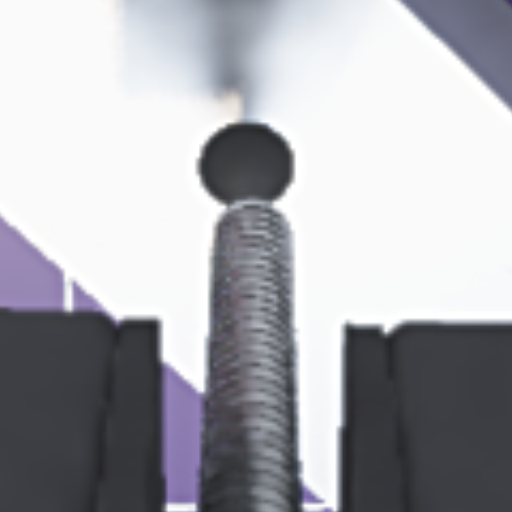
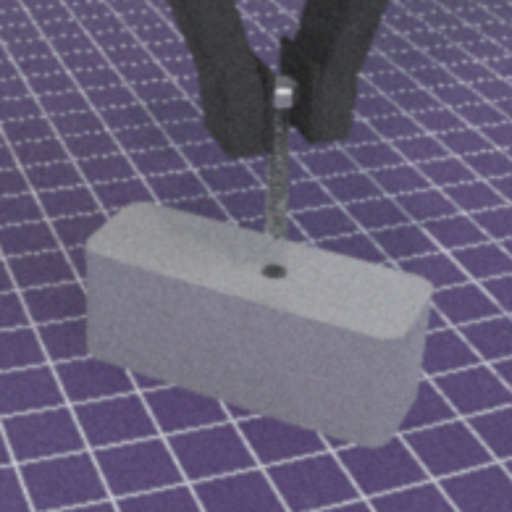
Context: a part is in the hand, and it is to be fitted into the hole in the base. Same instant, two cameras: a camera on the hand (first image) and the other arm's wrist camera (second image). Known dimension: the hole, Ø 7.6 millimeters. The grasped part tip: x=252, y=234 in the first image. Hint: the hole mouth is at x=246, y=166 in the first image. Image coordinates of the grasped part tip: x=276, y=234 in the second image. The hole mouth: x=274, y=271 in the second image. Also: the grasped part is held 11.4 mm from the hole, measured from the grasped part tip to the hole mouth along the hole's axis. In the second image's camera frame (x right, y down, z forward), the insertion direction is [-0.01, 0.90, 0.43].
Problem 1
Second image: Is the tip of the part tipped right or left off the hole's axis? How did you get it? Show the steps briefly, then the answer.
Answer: Tip at x=276, y=234
30 mm back along its center line: x=278, y=134
If it were straight, that would be at x=283, y=133
The difference has a component of 4.9 px left
At about 3.9 px/mm, that's 4.9 / 3.9 = 1.3 mm
Its tail end leans asin(1.3 / 30) = 2° that way, so its tip points right
So: right

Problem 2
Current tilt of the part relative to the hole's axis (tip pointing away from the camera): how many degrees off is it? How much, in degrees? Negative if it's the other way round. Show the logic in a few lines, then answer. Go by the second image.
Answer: Tip at x=276, y=234
30 mm back along its center line: x=278, y=134
If it were straight, that would be at x=283, y=133
The difference has a component of 0.9 px towards the camera
At about 1.71 px/mm, that's 0.9 / 1.71 = 0.5 mm
Its tail end leans asin(0.5 / 30) = 1° that way, so its tip points away from the camera
So: 1
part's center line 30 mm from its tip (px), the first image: x=250, y=492
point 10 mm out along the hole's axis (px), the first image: x=252, y=230
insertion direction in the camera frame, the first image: [0.04, -0.34, 0.94]
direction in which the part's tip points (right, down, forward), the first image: [0.08, -0.33, 0.94]
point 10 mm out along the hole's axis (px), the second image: x=276, y=239
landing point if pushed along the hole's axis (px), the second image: x=273, y=270
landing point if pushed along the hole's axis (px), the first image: x=246, y=161
